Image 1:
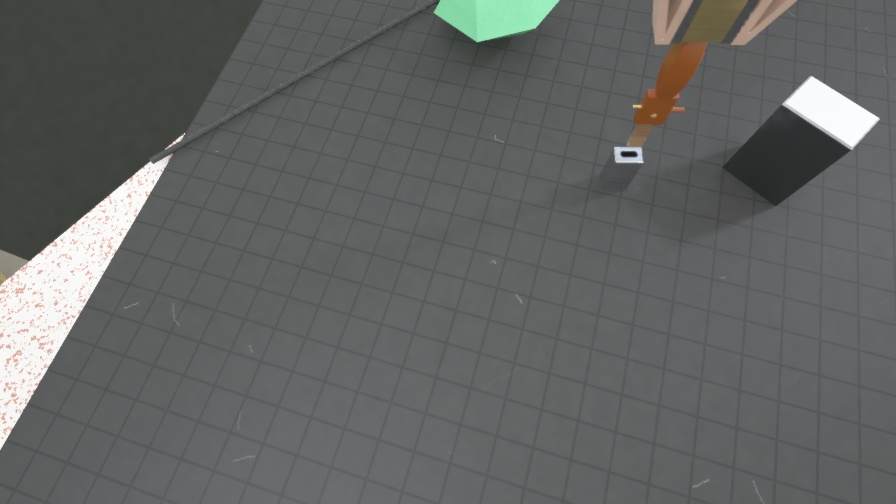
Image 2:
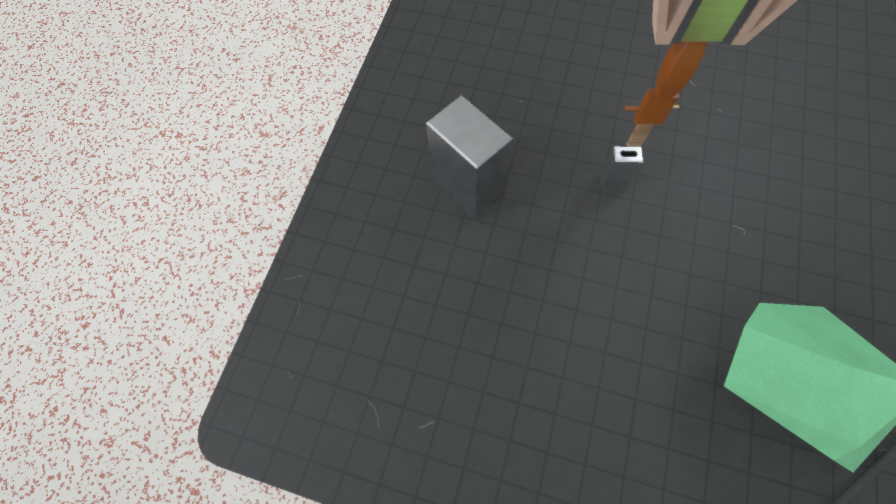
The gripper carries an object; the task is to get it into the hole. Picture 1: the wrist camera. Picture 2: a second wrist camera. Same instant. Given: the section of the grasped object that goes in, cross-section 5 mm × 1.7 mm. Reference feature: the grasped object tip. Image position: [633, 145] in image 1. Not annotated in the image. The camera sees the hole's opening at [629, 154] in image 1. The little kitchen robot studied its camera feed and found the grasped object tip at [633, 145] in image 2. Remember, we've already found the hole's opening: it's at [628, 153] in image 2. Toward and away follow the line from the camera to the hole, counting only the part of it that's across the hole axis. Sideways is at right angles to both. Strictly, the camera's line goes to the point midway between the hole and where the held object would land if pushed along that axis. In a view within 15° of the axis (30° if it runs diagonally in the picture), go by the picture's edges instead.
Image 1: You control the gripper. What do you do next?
It's lined up and straight, so guide it straight in.
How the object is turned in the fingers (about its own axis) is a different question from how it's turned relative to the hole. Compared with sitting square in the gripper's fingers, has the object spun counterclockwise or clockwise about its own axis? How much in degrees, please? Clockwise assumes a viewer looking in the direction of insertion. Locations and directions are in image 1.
0°
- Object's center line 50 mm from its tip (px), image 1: [700, 29]
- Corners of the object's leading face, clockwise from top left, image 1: [626, 143], [641, 143], [641, 147], [626, 147]
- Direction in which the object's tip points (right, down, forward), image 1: [0.04, 0.36, 0.93]
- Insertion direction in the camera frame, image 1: [0.04, 0.36, 0.93]
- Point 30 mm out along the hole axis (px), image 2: [660, 97]
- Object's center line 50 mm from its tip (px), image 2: [699, 29]
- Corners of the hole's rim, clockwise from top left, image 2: [620, 150], [636, 151], [637, 156], [621, 156]
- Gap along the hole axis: 5.4 mm
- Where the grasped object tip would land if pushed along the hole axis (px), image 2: [628, 153]
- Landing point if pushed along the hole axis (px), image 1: [629, 154]
